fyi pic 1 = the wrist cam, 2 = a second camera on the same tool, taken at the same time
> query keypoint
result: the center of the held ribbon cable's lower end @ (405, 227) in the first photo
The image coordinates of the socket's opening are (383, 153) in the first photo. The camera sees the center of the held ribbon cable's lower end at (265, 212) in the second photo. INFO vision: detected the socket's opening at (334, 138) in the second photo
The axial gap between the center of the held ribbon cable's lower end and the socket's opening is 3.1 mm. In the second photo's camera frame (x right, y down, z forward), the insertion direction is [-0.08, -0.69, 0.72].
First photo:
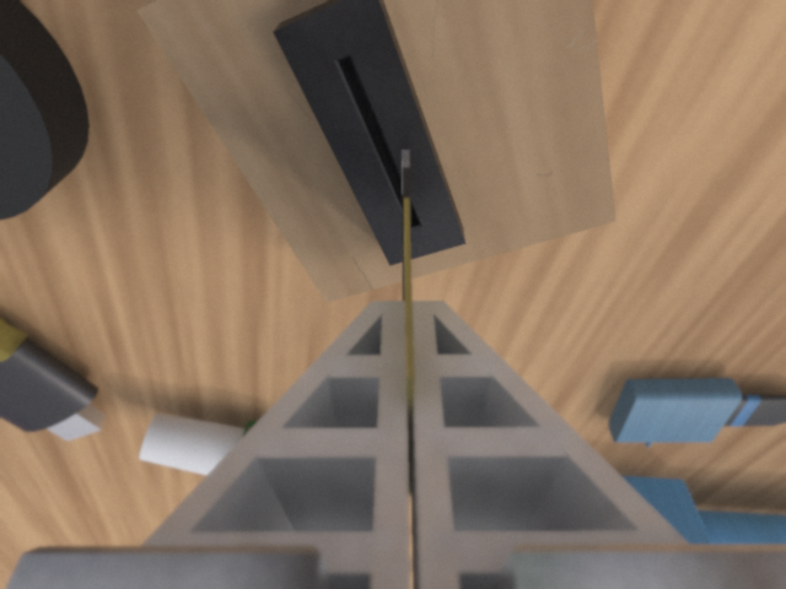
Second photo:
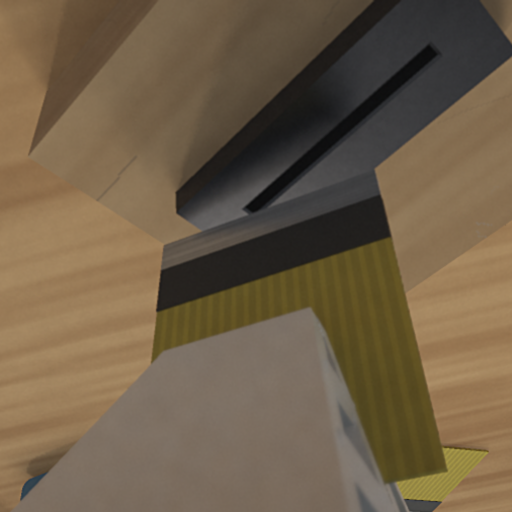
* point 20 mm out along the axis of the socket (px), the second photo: (380, 263)
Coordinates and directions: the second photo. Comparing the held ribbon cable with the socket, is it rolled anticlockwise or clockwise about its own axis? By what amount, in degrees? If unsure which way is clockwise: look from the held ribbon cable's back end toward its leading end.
clockwise, 20°
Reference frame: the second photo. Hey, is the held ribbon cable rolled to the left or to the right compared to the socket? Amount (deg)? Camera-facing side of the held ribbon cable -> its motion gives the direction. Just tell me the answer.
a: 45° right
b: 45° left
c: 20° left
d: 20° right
d
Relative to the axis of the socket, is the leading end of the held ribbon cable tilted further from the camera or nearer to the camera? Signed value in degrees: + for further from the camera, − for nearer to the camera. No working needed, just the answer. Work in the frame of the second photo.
-2
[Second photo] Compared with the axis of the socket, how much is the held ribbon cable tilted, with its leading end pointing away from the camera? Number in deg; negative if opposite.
-2
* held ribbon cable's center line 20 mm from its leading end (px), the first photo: (407, 339)
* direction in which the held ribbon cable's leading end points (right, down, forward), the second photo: [0.00, -0.73, 0.68]
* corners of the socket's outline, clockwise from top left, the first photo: (337, 61), (348, 56), (419, 226), (410, 228)
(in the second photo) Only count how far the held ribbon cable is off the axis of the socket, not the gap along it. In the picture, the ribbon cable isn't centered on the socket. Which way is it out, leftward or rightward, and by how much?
Leftward, 9.2 mm
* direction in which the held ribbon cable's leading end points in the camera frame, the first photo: [0.00, -0.73, 0.68]
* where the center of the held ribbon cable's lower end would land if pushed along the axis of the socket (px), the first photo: (405, 215)
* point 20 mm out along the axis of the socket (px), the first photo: (375, 239)
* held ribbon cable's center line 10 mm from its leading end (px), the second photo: (267, 278)
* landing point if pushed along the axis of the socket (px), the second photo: (261, 195)
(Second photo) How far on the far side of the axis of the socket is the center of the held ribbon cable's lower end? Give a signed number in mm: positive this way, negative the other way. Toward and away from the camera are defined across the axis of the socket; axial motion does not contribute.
4.5
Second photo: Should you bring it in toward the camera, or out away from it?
In toward the camera
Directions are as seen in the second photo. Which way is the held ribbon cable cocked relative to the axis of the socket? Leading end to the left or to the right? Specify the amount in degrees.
right, 6°
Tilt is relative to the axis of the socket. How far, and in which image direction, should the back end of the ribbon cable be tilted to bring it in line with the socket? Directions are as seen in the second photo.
6° to the right
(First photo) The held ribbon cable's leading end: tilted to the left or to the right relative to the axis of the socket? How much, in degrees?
left, 1°
